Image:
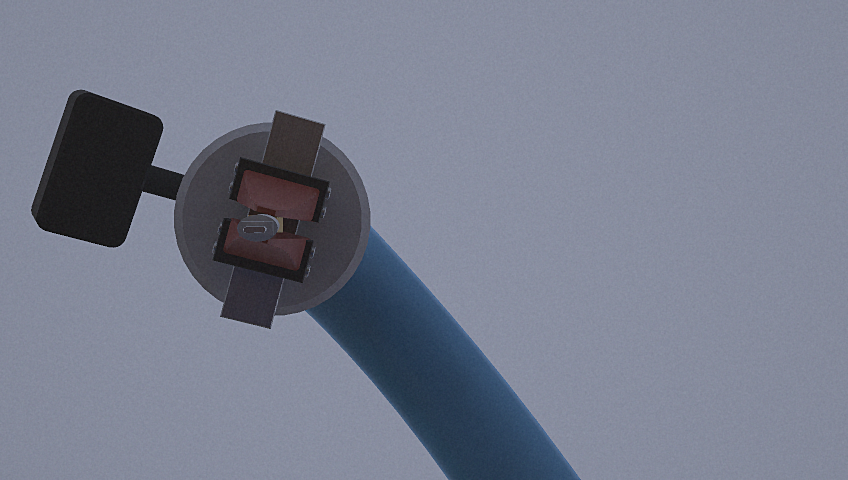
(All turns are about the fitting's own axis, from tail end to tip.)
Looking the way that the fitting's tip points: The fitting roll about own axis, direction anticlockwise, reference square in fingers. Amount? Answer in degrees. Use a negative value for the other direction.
-16

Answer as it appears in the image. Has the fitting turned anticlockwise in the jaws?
Yes

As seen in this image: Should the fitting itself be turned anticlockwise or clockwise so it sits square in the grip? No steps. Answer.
Clockwise
